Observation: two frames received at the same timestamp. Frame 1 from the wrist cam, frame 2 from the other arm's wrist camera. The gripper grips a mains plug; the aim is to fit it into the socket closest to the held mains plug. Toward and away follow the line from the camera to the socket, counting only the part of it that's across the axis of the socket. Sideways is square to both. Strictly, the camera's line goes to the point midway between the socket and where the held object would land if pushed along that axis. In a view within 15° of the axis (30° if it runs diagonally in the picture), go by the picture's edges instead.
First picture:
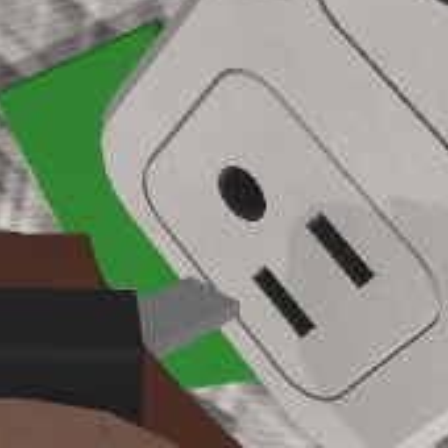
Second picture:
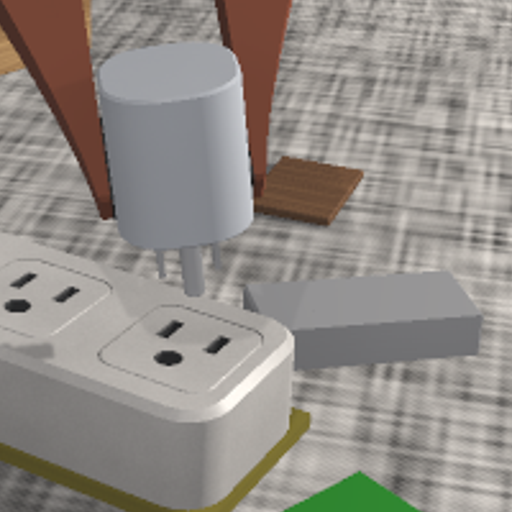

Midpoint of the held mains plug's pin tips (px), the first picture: x=176, y=329
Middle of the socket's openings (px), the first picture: x=277, y=237
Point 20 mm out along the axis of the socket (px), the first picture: x=154, y=327
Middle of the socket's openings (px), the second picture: x=181, y=346
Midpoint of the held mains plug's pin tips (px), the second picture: x=191, y=279
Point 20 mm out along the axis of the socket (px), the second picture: x=184, y=269
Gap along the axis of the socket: 17.2 mm
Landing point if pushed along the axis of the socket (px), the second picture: x=189, y=345
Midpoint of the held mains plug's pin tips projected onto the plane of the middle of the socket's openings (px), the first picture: x=280, y=251
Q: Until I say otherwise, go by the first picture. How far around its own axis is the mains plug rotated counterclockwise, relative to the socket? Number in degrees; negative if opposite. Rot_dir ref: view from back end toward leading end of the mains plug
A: 37
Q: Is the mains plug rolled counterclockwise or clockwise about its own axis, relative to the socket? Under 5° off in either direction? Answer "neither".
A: Counterclockwise
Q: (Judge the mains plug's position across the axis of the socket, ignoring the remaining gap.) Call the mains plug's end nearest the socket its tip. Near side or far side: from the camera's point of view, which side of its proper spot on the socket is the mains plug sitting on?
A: Far side
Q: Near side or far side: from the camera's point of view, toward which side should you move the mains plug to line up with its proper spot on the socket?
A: Near side
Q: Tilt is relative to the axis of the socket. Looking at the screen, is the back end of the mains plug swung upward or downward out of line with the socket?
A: upward
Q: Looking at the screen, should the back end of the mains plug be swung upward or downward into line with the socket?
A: downward
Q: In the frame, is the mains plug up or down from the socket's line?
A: It's down from the line in the frame.
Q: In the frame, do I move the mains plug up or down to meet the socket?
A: up
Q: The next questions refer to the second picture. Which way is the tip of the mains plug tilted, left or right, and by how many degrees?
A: Right, 8 degrees
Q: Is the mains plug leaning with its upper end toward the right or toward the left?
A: Its upper end is leaning toward the left.
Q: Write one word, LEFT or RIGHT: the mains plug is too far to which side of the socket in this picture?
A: RIGHT
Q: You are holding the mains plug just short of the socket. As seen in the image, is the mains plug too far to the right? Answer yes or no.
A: Yes
